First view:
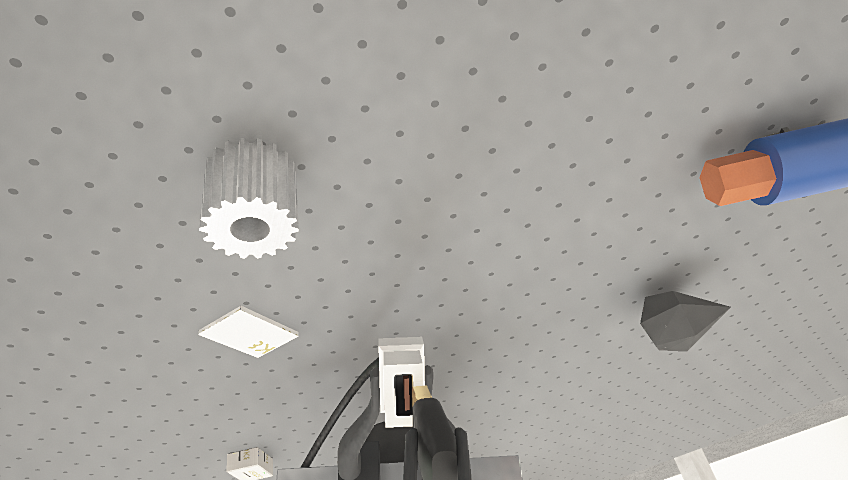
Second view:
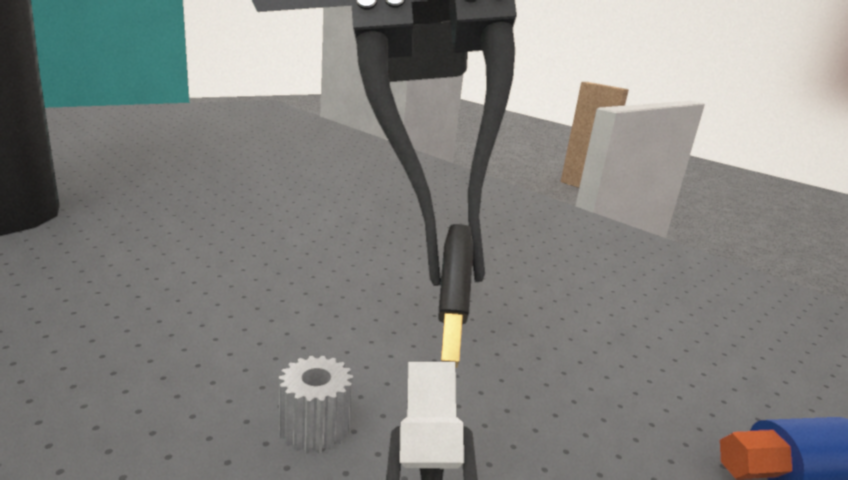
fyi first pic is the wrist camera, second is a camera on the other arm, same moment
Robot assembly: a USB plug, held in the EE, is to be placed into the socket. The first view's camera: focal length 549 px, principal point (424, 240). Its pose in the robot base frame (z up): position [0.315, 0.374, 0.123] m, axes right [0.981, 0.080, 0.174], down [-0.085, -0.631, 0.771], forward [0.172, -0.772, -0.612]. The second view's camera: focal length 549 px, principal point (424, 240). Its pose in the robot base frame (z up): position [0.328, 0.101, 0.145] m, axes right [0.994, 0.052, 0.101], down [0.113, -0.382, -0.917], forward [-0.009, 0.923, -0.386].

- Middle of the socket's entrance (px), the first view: (404, 395)
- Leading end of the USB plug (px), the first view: (419, 405)
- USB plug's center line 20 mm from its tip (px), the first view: (431, 438)
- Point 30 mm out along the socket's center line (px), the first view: (409, 444)
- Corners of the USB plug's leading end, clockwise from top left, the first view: (411, 386), (427, 385), (427, 423), (412, 425)
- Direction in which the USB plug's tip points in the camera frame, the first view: [-0.16, -0.14, 0.98]
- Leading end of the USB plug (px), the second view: (449, 364)
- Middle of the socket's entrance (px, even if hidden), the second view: (431, 368)
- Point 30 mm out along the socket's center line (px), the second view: (431, 260)
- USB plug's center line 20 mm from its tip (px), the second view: (455, 289)
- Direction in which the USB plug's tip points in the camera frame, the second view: [-0.09, 0.93, -0.34]
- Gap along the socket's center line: 0.0005 m
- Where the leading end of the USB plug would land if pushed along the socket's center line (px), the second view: (449, 366)
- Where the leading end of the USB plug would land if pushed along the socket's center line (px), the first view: (419, 404)

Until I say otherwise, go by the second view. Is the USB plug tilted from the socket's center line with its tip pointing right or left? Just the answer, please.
Left

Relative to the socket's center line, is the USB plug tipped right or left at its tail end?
Right

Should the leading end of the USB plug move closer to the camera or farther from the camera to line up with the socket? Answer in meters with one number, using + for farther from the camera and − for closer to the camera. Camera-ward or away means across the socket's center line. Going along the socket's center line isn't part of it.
0.0028

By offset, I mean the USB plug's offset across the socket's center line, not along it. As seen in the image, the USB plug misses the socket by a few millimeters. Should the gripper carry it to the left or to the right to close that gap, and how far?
To the left, 4.6 mm

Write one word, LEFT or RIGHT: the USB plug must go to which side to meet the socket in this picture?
LEFT

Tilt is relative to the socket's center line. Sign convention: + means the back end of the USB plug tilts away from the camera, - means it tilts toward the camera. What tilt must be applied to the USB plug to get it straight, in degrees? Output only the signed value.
+2
